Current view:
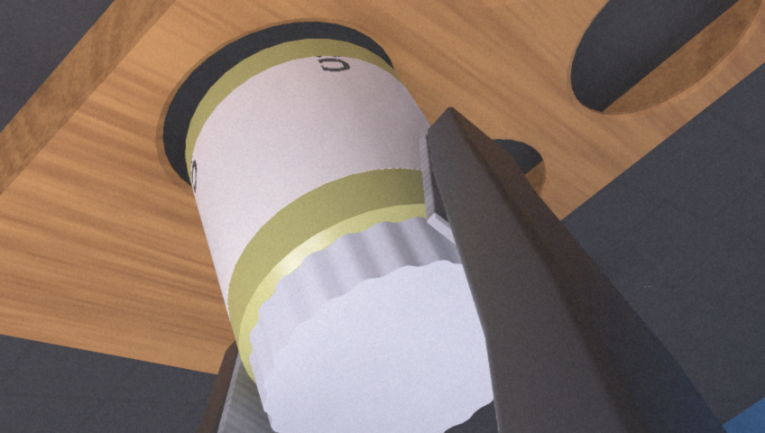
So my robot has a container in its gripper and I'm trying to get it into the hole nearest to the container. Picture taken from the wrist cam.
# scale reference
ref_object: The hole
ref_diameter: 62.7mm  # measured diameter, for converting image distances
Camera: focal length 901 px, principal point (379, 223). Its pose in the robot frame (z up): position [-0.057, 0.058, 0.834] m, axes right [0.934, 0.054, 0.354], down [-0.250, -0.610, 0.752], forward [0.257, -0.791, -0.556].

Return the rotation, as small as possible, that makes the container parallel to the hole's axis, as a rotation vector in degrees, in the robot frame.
[11, 2, 0]
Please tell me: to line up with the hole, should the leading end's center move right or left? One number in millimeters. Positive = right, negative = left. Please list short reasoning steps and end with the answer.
Leading end at (300, 137), hole at (285, 122)
Gap along the axis ≈ 6.8 mm
Pushed straight in, it lands at (292, 119)
Its miss has a component of 7.2 px right
Scale that way ≈ 3.89 px/mm
Offset = 7.2 / 3.89 = 1.9 mm
Final answer: -1.9
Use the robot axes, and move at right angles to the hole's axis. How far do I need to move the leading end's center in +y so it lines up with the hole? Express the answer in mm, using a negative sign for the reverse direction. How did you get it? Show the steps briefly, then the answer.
Move right ≈ -1.9 mm, along [0.97, 0.25, 0.00]
Move away from the camera ≈ 0.3 mm, along [0.25, -0.97, 0.00]
y: -1.9 × 0.25 + 0.3 × -0.97 = -0.8 mm
Final answer: -0.8
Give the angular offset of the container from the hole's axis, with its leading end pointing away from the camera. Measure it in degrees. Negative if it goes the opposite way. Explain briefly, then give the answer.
Leading end at (300, 137)
50 mm back along its center line: (360, 271)
If it were straight, that would be at (369, 295)
The difference has a component of 22.0 px toward the camera
At about 2.35 px/mm, that's 22.0 / 2.35 = 9.4 mm
Its back end leans asin(9.4 / 50) = 11° that way, so its leading end points away from the camera
Final answer: 11
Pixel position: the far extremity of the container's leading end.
(331, 209)
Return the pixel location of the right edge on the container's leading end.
(398, 95)
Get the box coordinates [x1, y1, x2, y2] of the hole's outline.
[163, 25, 398, 204]
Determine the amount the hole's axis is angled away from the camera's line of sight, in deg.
48°
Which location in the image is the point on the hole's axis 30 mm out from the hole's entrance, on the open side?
(323, 209)
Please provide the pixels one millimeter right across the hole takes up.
3.9
